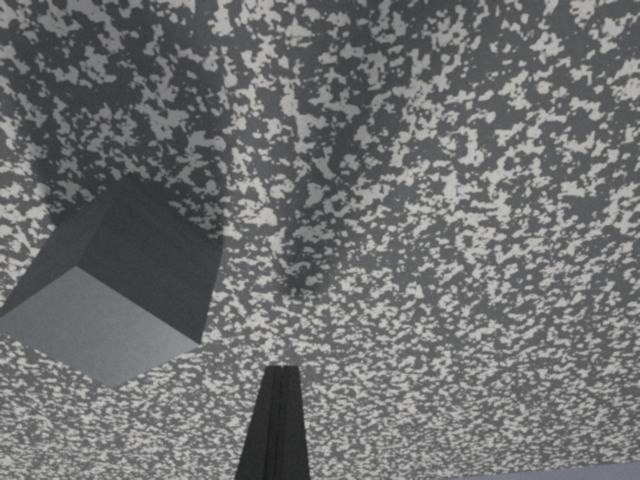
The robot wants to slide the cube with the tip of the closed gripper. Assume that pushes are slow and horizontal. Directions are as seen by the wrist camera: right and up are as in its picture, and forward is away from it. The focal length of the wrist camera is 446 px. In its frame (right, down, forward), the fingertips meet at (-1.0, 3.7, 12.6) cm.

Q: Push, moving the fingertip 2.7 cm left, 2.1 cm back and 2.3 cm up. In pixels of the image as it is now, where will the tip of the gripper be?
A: (163, 300)

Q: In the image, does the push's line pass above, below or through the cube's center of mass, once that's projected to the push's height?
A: Through it

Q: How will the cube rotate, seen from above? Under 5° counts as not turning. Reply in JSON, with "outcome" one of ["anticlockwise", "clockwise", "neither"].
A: {"outcome": "neither"}

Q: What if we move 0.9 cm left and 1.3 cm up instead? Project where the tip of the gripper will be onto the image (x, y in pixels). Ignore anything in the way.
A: (252, 326)

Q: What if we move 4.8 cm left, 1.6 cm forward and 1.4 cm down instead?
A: (134, 398)

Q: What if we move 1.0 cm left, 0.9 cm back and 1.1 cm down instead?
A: (241, 423)

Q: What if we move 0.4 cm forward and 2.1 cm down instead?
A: (284, 438)

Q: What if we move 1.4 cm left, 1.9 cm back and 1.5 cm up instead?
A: (219, 329)

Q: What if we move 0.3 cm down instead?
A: (283, 380)

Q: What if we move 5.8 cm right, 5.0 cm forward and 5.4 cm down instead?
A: (439, 470)
